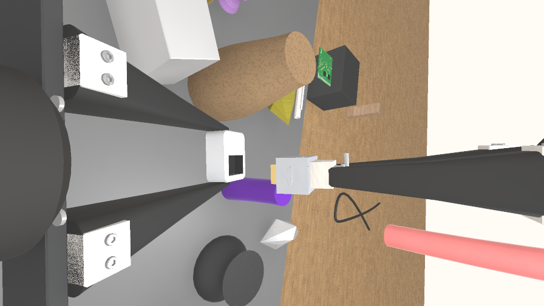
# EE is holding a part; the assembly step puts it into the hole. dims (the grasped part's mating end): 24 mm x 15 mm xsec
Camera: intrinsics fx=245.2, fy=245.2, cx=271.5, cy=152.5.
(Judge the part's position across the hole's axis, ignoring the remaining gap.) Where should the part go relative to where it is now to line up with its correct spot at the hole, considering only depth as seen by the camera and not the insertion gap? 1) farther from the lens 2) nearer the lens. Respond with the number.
2

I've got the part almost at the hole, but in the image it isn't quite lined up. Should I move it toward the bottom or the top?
top
